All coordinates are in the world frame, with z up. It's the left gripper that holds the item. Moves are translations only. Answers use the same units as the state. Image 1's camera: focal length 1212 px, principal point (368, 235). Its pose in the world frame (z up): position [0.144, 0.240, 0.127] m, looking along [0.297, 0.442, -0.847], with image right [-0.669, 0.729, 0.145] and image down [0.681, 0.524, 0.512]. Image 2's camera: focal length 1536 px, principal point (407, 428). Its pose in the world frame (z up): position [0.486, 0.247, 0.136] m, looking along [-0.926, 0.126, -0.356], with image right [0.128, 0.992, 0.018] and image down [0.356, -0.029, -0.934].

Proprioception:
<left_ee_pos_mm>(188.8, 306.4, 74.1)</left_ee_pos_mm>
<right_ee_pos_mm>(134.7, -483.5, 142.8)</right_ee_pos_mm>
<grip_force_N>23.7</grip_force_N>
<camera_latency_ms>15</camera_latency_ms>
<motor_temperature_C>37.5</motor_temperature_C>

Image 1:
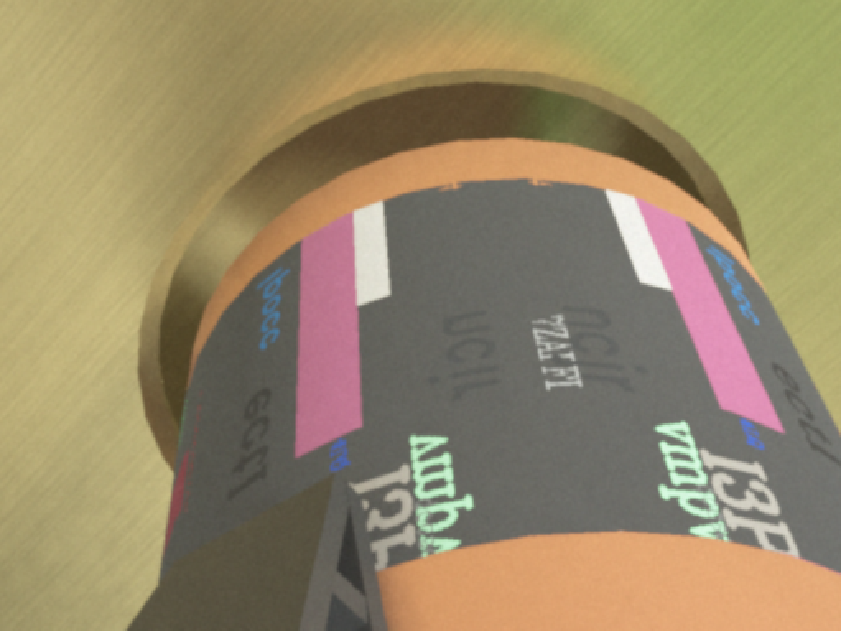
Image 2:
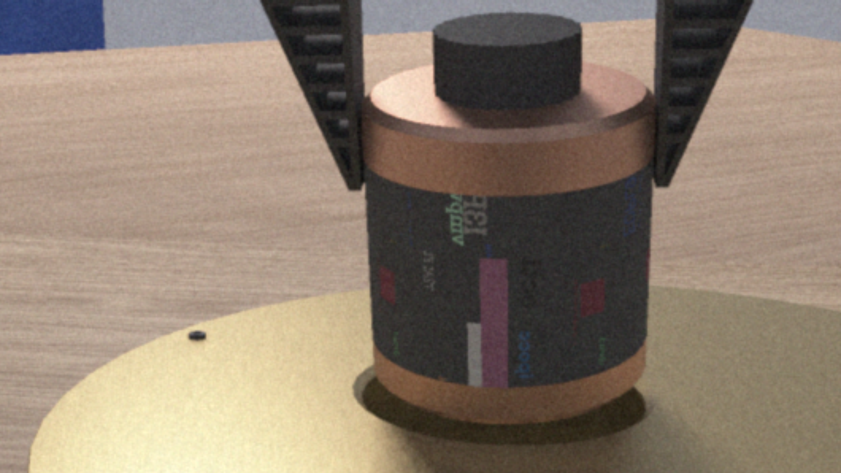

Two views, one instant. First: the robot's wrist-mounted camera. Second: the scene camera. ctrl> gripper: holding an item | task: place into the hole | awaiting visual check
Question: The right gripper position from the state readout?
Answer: (134.7, -483.5, 142.8)
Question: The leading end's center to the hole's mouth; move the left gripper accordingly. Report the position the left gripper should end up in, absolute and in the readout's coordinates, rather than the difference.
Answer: (190.1, 305.2, 69.5)
